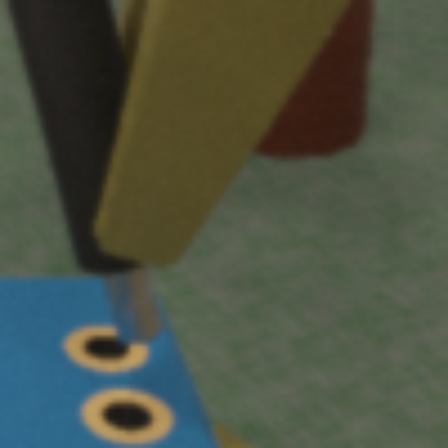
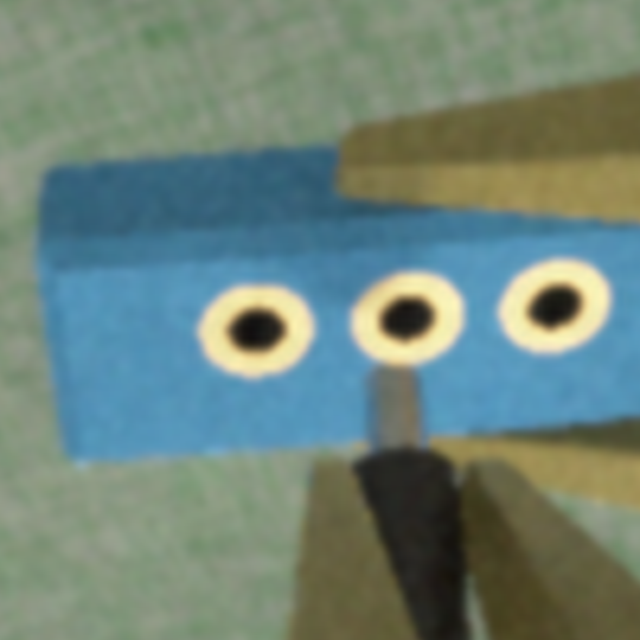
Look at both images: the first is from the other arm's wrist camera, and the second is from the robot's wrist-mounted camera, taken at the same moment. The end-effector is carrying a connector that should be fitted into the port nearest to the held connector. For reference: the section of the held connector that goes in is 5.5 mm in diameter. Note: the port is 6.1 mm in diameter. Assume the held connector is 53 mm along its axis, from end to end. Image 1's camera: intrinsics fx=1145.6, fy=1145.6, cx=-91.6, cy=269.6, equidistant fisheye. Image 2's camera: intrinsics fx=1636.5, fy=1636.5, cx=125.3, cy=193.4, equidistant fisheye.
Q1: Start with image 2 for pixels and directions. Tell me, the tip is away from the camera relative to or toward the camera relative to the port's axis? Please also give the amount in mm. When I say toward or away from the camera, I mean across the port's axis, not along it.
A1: Toward, 1.5 mm
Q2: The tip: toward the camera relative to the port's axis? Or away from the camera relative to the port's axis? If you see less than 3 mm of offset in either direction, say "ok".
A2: ok
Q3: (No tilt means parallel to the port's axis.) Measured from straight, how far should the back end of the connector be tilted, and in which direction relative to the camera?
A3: 16°, toward the camera
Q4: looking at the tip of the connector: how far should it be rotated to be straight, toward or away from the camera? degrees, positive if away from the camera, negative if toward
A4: +16°
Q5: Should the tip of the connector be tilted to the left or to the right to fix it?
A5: The tip should be tilted to the left.
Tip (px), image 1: (140, 335)
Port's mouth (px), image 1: (127, 416)
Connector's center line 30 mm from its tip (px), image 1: (81, 89)
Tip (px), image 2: (391, 372)
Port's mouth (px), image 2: (407, 318)
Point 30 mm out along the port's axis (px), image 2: (456, 536)
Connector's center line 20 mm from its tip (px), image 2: (406, 567)
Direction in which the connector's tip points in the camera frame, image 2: [0.03, -0.76, 0.65]
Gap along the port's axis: 9.2 mm
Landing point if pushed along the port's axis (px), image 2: (379, 312)
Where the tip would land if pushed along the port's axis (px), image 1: (131, 402)
